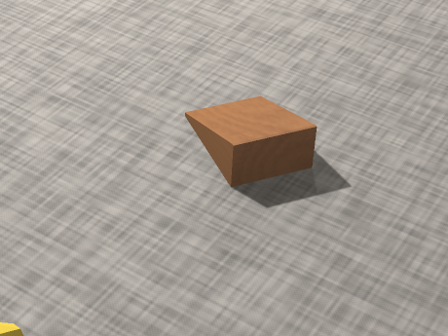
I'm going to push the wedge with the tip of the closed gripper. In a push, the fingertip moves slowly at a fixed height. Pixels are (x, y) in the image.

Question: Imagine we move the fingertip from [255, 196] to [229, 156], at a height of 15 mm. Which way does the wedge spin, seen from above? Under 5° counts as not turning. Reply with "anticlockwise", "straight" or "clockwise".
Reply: clockwise
